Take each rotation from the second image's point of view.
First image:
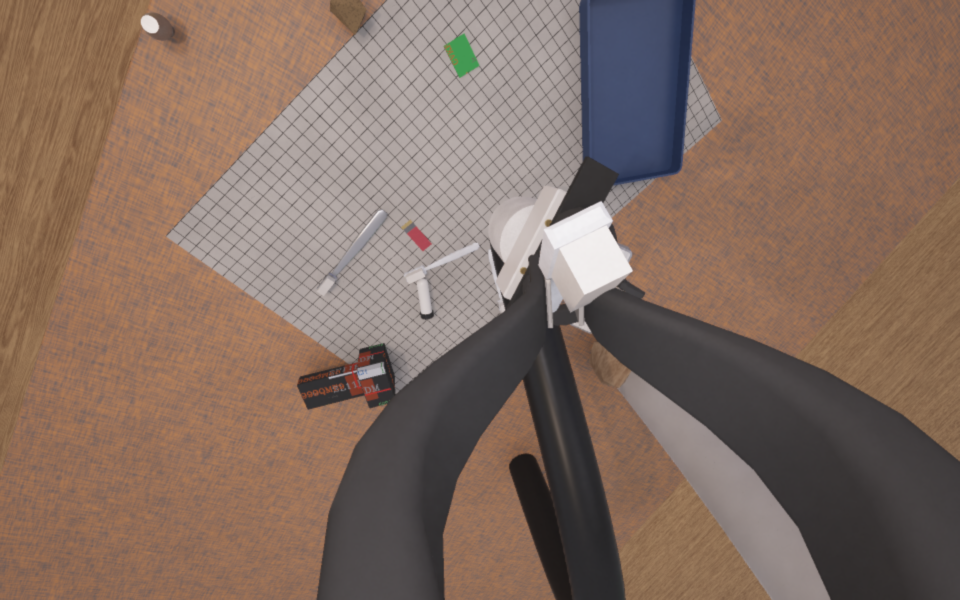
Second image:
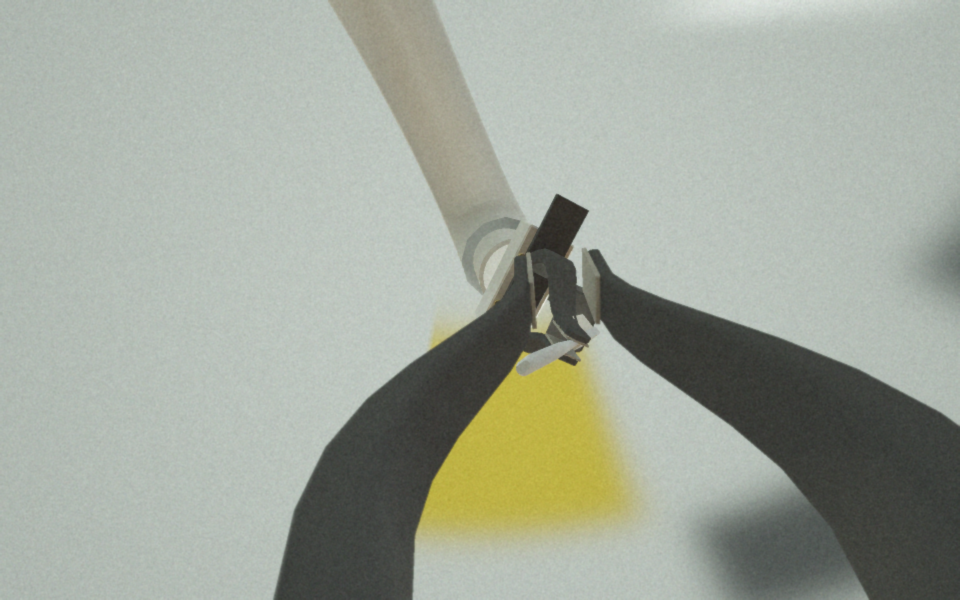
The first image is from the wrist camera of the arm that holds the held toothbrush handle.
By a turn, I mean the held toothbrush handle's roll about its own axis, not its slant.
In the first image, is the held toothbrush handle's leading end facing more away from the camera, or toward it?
away

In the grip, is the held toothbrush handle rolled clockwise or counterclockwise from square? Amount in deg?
22 deg clockwise
